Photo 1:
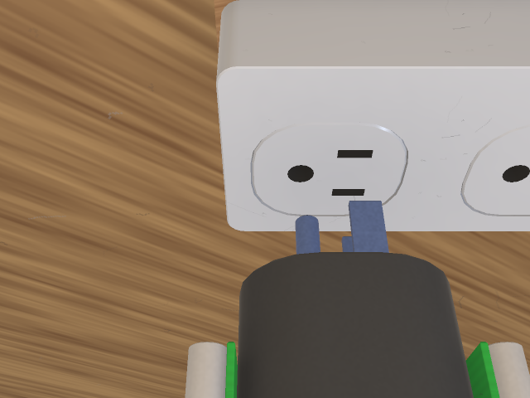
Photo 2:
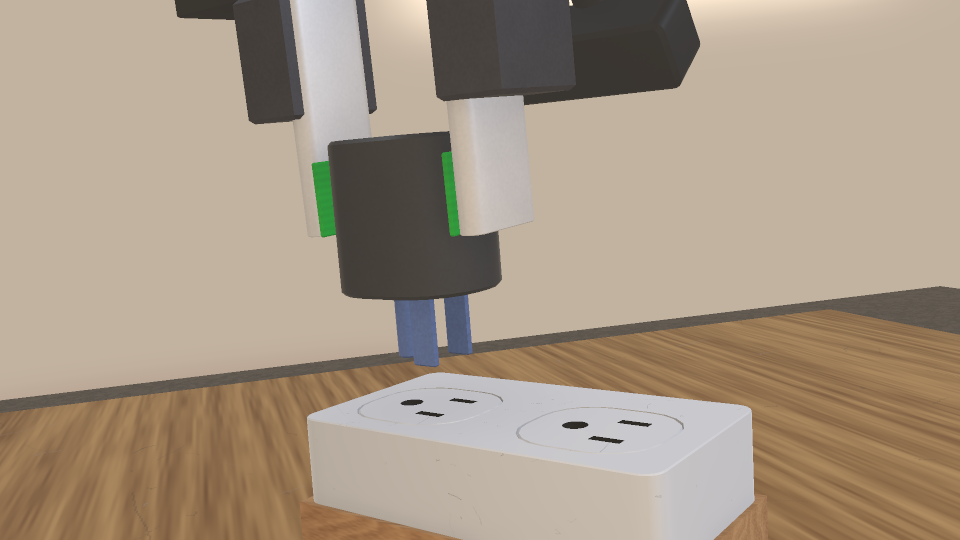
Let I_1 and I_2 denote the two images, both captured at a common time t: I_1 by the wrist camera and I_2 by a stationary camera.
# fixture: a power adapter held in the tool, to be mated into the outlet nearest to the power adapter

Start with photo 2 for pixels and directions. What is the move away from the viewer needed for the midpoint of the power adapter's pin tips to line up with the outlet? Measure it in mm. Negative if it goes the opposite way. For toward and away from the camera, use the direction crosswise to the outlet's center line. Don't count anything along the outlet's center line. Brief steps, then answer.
Photo 2: tip at (427, 358), outlet at (430, 405)
Photo 1: tip at (335, 220), outlet at (327, 173)
Let g be the gap along the axis, d the offset away from photo 2's camera, and s the offset to the right in photo 2
s ≈ 0.1 mm
In photo 2 it looks 11.2 mm out along the axis: 0.97 g + 0.25 d = 11.2
In photo 1 it looks 9.6 mm out along the axis: 0.76 g - 0.54 d - 0.35 s = 9.6
Solving: g = 11.8 mm, d = -1.2 mm
Answer: 1.2
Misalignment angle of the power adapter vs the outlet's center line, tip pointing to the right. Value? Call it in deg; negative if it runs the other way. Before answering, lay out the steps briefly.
Tip at (427, 358)
50 mm back along its center line: (409, 148)
If it were straight, that would be at (412, 148)
The difference has a component of 3.2 px to the left
At about 4.29 px/mm, that's 3.2 / 4.29 = 0.7 mm
Its back end leans asin(0.7 / 50) = 1° that way, so its tip points to the right
Answer: 1
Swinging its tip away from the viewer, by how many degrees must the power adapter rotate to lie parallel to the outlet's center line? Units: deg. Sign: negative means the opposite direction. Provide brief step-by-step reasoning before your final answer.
If it were straight, the power adapter would be seen about 78° from end-on
It's seen about 77° from end-on
Its back end leans 78 - 77 = 1° toward the viewer, so its tip points away from the viewer
Answer: -1
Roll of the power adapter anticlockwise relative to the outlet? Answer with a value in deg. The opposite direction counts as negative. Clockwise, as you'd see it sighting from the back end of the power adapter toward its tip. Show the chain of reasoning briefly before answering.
Across its tip, its midline runs from (401, 355) to (454, 360)
Matched to the outlet, that would run from (401, 355) to (454, 360)
So it's rolled about 0°
Answer: 0
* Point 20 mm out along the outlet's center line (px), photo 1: (334, 251)
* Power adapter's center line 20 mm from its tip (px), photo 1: (343, 309)
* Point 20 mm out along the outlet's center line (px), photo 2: (424, 323)
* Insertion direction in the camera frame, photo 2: [0.06, 0.99, 0.11]
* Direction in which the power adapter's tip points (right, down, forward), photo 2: [0.08, 0.99, 0.13]
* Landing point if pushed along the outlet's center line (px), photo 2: (430, 406)
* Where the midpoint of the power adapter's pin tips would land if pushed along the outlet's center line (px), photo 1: (331, 176)
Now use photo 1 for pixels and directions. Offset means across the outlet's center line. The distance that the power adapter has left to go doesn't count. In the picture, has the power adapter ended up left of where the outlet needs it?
No
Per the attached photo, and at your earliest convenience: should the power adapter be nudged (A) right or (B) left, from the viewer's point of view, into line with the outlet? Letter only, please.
B
